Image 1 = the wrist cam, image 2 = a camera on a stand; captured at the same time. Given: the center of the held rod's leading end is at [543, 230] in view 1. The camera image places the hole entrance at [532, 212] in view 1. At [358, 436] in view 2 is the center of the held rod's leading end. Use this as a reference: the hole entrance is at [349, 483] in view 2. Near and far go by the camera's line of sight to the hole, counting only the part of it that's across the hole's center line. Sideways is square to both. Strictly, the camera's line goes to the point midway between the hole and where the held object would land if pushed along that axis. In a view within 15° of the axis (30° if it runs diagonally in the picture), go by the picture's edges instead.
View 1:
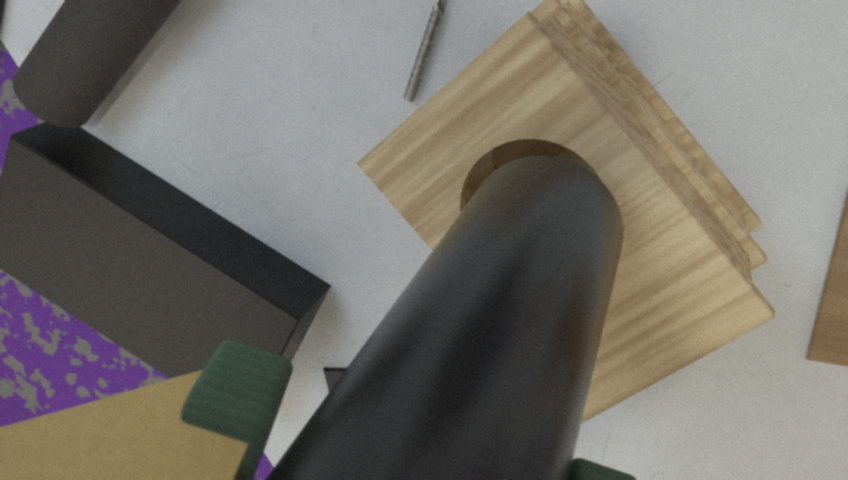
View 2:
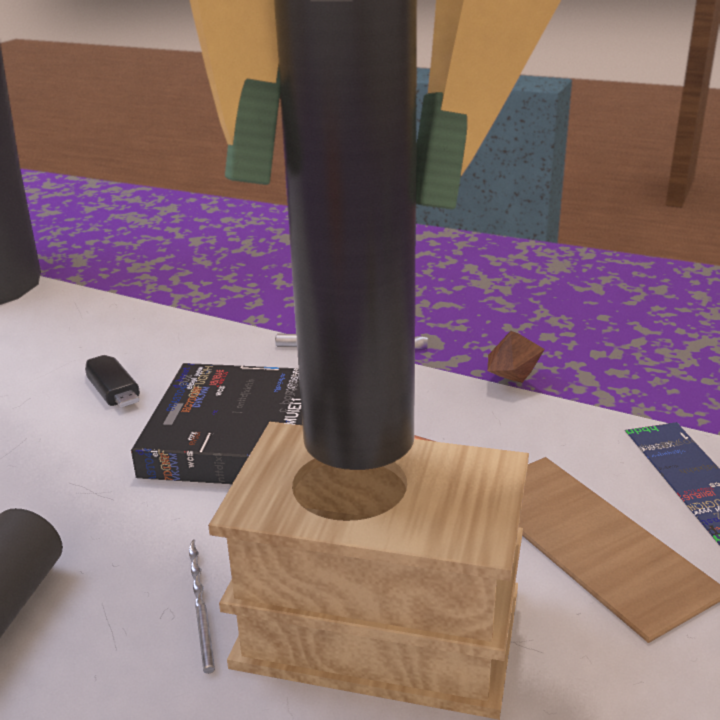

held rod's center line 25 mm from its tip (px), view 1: [516, 290]
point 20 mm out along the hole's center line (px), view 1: [512, 252]
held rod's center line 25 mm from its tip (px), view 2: [356, 351]
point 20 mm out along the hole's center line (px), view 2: [347, 419]
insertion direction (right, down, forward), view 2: [0.03, 0.87, 0.50]
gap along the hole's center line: 12.1 mm
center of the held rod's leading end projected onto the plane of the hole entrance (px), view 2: [360, 474]
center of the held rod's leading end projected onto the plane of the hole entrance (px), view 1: [554, 207]
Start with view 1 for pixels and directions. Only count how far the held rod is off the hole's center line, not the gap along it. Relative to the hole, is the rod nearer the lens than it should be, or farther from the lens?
Nearer
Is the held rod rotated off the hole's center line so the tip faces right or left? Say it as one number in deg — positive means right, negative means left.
0.0
